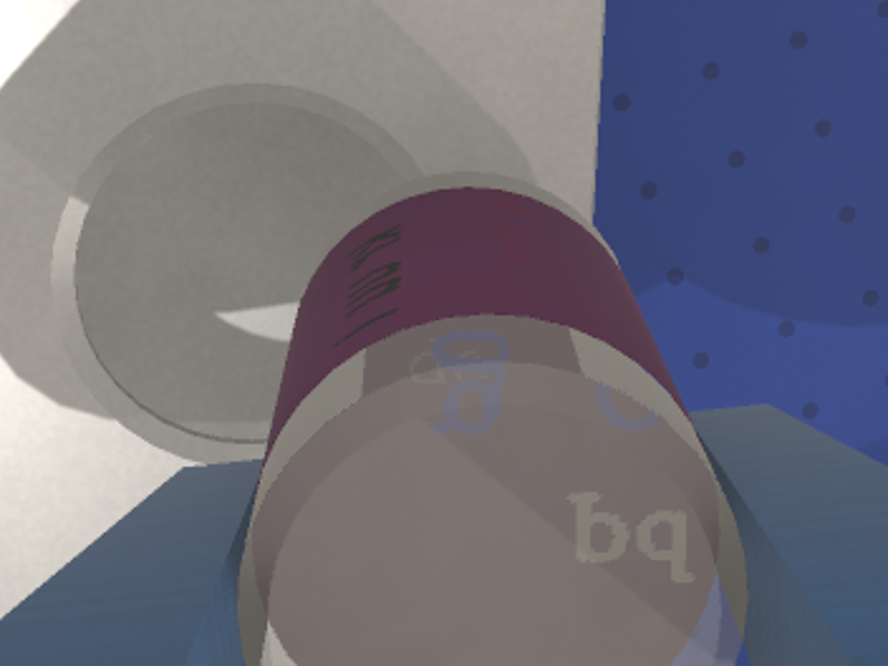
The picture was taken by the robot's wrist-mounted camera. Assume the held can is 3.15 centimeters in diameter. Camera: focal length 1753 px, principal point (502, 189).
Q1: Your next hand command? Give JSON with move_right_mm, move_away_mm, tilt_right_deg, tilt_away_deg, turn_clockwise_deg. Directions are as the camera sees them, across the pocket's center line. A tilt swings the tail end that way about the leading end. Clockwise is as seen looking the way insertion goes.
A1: {"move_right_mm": -17.3, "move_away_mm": -9.7, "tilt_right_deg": 6, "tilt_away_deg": 1, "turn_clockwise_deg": 0}

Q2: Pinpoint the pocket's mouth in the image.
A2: (255, 280)

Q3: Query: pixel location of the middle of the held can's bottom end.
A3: (465, 331)

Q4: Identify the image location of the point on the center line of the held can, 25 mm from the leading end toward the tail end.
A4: (474, 422)

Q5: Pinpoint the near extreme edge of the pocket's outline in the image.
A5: (199, 113)

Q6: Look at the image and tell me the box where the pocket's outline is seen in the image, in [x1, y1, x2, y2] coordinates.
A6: [74, 105, 431, 447]

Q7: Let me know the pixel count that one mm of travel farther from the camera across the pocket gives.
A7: 10.3

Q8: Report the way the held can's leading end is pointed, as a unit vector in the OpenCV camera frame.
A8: [-0.05, -0.21, 0.98]

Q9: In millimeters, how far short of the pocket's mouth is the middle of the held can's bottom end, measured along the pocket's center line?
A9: Hard to tell when looking along the axis: about 0 to 15 mm. A side view would help.

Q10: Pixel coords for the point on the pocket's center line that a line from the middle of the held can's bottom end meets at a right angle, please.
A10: (256, 293)

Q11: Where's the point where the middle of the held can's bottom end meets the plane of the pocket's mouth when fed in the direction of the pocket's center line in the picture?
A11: (458, 317)
